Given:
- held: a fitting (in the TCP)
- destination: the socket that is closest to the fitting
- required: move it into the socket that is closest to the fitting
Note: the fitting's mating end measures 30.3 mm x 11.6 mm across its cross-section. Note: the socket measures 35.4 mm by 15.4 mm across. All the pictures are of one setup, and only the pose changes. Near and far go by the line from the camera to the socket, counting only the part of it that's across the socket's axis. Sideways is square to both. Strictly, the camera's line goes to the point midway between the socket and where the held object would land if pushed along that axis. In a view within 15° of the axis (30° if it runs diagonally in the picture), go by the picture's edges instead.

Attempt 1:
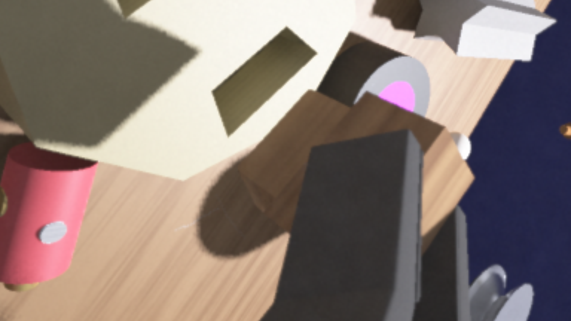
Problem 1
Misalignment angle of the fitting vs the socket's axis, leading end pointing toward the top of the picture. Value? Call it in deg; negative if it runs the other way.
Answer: -1

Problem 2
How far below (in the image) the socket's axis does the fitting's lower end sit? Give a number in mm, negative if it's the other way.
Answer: 11
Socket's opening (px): (263,75)

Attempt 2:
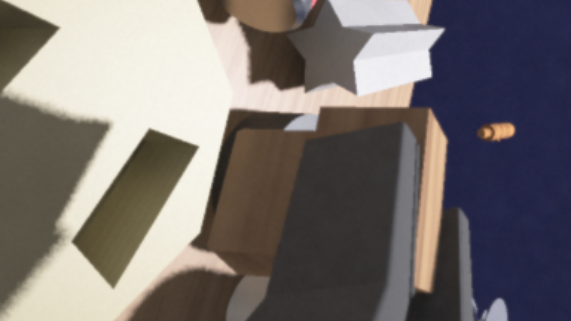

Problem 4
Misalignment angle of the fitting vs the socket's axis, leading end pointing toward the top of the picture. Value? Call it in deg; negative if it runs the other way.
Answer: -5

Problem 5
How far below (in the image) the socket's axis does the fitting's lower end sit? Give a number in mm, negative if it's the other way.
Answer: -4
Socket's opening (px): (137,197)

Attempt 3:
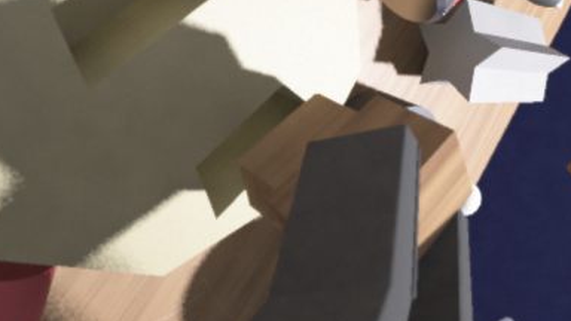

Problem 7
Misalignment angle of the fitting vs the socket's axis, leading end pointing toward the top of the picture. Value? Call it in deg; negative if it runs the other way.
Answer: 2

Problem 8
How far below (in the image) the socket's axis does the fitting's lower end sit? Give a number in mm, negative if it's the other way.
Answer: -4
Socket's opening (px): (257,143)

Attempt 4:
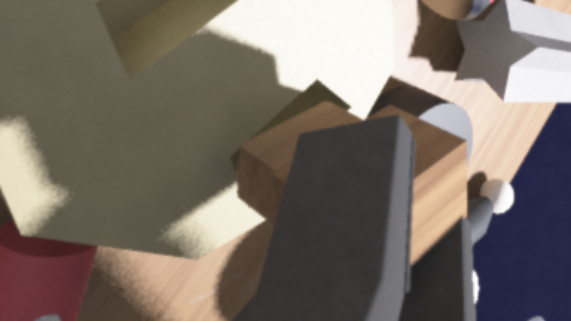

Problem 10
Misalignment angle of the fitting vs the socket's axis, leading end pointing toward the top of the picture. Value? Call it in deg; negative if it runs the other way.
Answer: -2

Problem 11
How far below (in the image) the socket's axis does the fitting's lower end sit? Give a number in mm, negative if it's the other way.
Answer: 1
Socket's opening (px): (290,135)

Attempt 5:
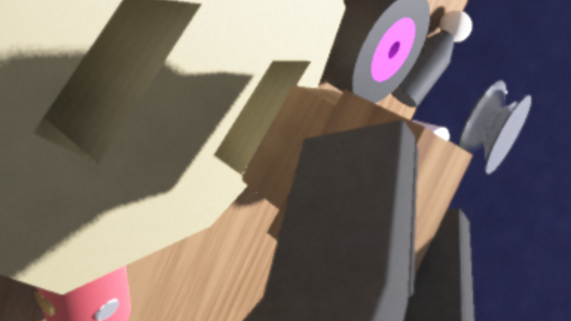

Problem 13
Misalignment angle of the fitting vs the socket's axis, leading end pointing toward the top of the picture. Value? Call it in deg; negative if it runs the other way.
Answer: -2
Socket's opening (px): (260,112)

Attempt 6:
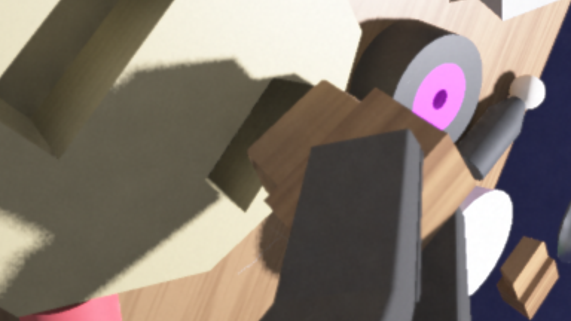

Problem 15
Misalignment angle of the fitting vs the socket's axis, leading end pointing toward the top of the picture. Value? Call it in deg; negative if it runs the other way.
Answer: 4

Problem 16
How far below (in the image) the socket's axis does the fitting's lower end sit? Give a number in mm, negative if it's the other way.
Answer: -7
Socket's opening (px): (264,138)

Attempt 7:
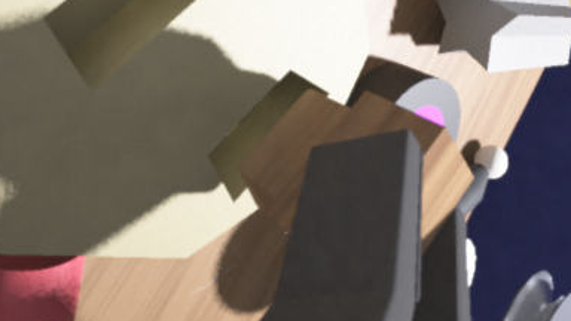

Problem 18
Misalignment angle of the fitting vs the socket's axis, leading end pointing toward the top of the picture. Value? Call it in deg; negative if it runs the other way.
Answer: 0

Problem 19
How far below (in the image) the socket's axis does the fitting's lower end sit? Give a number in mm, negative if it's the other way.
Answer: 0
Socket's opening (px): (268,128)

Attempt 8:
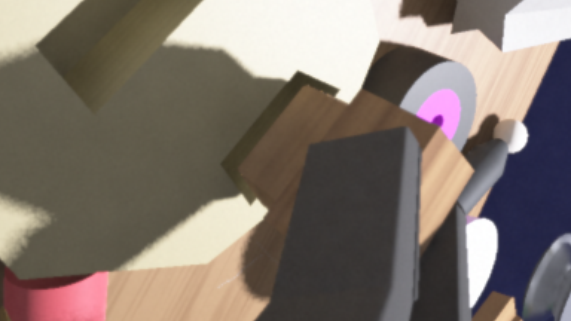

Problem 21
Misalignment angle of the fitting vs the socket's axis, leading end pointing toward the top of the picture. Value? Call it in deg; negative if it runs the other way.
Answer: 0

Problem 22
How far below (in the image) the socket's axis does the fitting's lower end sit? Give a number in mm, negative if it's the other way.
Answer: 0
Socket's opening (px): (279,130)
